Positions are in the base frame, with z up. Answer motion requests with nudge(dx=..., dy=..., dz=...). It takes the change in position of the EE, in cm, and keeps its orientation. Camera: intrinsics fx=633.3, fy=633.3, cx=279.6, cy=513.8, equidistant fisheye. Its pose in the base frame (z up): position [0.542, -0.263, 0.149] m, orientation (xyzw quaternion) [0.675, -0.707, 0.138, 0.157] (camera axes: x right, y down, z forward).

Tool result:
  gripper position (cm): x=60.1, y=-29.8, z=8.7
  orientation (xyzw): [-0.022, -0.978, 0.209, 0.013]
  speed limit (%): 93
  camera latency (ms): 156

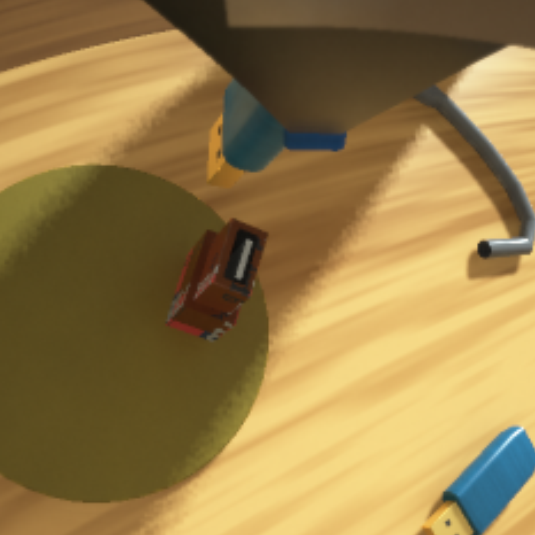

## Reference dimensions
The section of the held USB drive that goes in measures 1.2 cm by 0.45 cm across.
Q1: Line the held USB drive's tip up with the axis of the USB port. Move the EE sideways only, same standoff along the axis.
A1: nudge(dx=-1.0, dy=-1.2, dz=0.0)
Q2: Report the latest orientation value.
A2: [-0.022, -0.978, 0.209, 0.013]
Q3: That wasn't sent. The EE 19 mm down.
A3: nudge(dx=0.0, dy=0.0, dz=-1.9)
